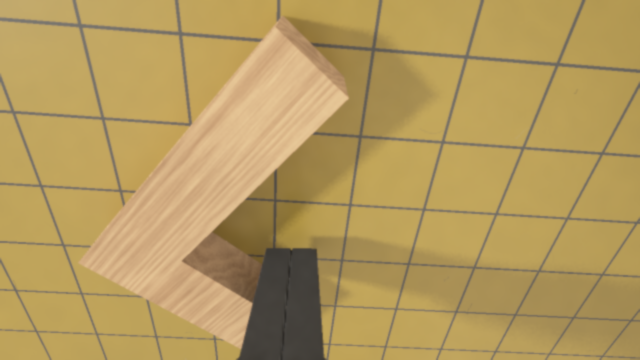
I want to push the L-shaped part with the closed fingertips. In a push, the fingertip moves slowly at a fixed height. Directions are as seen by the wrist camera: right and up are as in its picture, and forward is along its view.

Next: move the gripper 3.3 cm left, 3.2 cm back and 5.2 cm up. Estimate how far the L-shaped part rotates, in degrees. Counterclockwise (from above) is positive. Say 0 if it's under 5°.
30

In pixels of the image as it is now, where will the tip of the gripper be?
(165, 107)

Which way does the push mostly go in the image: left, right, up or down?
up
